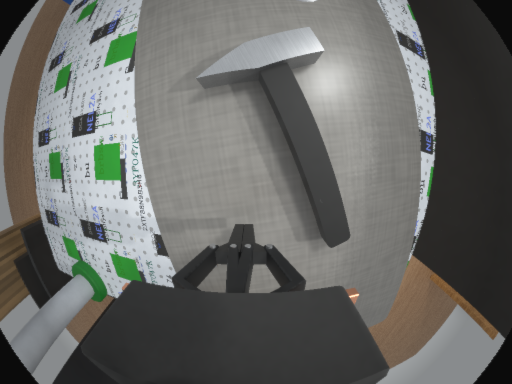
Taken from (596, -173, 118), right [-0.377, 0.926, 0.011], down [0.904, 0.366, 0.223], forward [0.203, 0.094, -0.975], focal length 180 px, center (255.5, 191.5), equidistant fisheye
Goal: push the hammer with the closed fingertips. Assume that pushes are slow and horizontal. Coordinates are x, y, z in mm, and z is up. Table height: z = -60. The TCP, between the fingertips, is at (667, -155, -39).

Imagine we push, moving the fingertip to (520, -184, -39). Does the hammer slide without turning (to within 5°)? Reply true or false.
false
